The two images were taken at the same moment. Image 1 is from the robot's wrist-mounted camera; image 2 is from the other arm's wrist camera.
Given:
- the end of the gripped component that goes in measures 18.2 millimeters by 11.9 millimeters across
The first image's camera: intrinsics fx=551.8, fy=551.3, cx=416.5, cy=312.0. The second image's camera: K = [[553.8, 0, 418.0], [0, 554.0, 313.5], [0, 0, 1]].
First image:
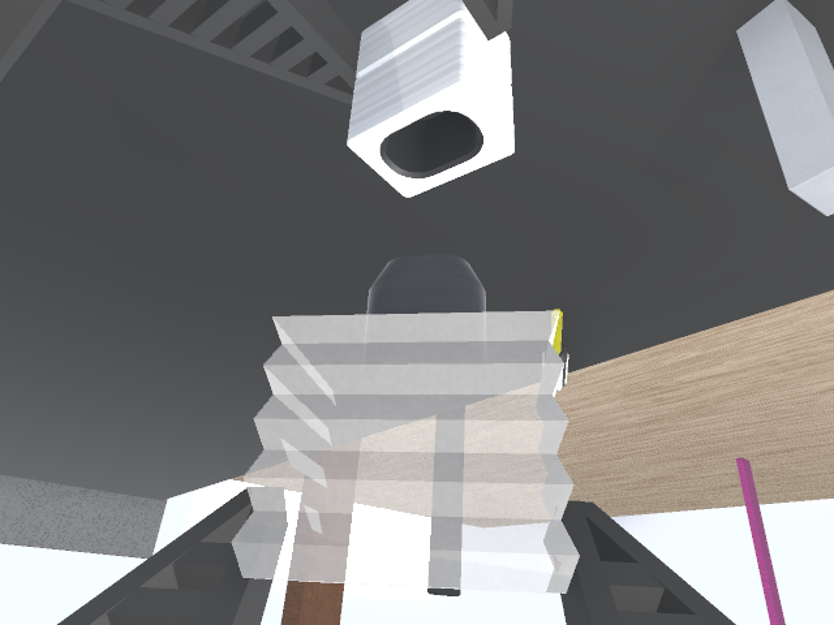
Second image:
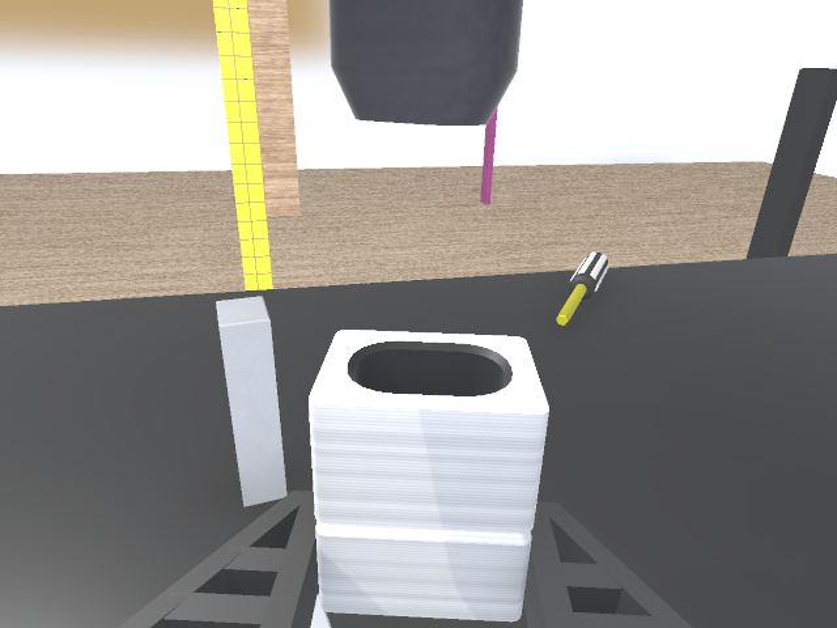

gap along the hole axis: 28.5 mm
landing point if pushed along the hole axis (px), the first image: (433, 137)
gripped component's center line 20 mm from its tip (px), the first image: (423, 388)
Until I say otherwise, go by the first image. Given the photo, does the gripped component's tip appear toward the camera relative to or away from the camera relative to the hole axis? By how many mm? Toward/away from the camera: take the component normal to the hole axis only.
toward, 2.5 mm
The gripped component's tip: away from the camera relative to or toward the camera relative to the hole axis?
toward
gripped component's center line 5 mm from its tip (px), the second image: (422, 66)
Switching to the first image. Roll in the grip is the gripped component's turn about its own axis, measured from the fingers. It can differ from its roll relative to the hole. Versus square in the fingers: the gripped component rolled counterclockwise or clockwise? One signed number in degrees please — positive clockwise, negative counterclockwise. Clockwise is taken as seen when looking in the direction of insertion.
-8
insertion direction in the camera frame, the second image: [-0.03, 0.92, 0.38]
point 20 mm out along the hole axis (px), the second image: (436, 202)
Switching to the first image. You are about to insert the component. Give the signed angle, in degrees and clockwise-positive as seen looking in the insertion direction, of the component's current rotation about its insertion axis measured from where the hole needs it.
+28°
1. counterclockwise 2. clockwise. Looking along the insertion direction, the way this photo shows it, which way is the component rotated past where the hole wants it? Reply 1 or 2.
2
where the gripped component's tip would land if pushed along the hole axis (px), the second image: (413, 372)
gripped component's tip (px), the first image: (428, 270)
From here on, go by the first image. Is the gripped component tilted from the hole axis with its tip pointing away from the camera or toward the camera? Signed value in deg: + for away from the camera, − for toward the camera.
0
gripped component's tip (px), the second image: (420, 121)
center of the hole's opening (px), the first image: (430, 147)
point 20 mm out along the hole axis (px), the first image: (426, 235)
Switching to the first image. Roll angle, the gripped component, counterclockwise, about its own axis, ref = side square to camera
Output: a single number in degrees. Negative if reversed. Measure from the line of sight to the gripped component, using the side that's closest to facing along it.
8
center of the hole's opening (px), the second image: (429, 366)
